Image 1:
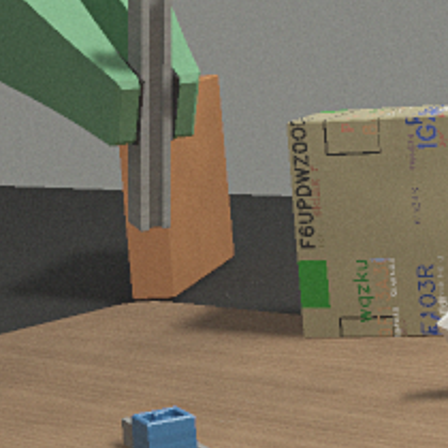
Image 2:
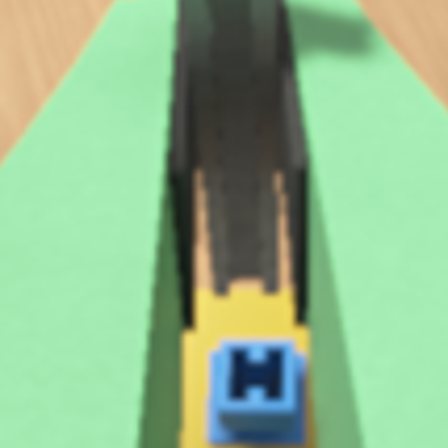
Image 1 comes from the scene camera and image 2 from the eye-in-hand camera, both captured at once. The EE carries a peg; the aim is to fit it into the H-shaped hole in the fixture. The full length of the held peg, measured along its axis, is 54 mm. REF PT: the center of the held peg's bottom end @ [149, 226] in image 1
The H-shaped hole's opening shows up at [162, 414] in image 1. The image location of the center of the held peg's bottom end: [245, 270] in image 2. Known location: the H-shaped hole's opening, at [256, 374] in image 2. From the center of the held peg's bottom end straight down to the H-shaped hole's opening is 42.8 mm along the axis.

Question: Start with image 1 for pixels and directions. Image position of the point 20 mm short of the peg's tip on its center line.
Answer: [149, 139]
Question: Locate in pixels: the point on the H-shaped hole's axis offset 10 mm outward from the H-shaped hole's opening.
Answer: [158, 371]
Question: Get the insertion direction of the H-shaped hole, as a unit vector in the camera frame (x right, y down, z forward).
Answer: [0.07, 0.99, 0.10]
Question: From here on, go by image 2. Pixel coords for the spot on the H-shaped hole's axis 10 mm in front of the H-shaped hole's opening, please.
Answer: [256, 355]
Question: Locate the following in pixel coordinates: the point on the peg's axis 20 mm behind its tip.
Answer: [238, 151]
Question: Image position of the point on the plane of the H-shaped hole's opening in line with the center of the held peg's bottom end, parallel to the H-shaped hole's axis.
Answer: [249, 376]
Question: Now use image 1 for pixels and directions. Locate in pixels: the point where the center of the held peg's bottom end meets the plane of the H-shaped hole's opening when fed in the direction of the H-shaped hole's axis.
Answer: [166, 413]
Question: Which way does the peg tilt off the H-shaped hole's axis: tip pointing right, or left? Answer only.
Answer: Left
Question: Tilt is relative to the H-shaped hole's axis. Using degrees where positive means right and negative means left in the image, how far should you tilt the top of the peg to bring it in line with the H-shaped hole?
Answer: -5°
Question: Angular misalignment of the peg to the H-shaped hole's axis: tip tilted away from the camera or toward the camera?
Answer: Away
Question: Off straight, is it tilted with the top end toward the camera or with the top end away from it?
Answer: Top toward
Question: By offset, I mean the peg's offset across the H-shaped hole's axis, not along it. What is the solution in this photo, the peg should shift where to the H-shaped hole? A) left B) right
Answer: A
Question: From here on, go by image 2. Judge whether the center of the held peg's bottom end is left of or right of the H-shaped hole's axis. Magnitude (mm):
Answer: 1.1 mm left
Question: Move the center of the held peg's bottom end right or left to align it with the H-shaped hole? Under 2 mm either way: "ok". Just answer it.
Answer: ok
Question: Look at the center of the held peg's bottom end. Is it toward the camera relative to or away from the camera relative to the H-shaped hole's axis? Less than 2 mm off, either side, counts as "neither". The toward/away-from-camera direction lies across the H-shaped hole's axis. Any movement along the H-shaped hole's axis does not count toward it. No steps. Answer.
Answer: neither
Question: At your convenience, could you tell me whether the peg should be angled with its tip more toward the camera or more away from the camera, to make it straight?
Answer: Away
